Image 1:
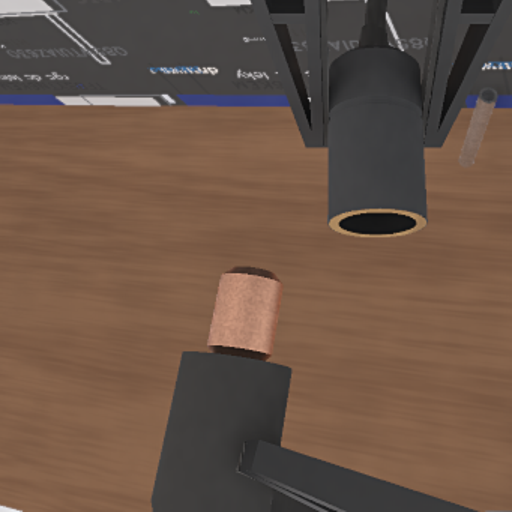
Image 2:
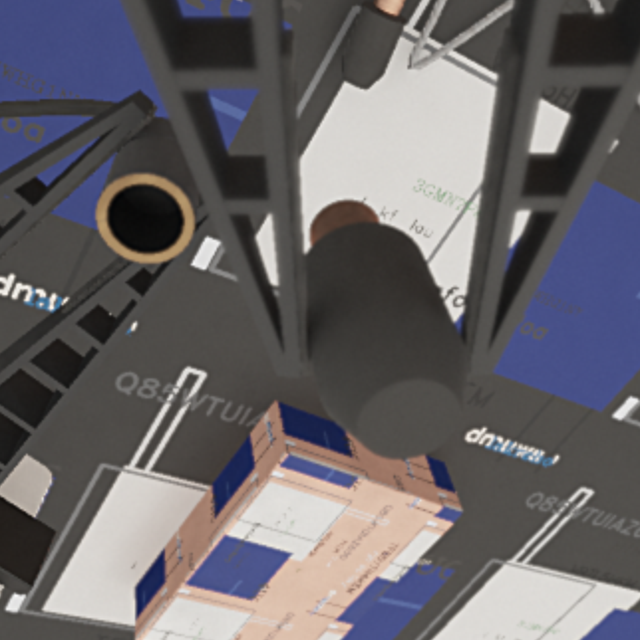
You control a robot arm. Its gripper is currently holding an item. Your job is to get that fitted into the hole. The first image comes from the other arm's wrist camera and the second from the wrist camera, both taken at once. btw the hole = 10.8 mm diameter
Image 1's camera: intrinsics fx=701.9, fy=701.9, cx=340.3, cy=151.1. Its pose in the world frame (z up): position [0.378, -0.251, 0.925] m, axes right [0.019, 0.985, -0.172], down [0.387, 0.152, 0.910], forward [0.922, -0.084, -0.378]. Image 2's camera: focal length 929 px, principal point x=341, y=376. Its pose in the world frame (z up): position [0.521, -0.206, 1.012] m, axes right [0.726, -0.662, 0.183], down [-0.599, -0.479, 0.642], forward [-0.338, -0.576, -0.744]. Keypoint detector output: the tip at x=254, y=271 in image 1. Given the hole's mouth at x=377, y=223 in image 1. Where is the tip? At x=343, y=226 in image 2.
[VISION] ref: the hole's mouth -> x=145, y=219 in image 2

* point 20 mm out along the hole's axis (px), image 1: x=380, y=376
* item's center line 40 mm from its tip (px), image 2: x=405, y=412
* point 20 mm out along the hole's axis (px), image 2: x=127, y=287
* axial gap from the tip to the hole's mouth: 2.1 mm
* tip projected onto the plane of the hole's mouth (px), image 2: x=342, y=220
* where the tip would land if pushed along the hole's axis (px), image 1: x=254, y=259
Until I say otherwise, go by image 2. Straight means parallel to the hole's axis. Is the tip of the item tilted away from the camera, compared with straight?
No
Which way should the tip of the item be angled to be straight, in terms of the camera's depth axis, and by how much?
Away from the camera, 5°
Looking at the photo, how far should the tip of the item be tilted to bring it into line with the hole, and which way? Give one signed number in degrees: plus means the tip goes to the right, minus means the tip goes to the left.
6°
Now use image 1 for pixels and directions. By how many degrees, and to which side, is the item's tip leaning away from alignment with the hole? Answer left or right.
8 degrees, right
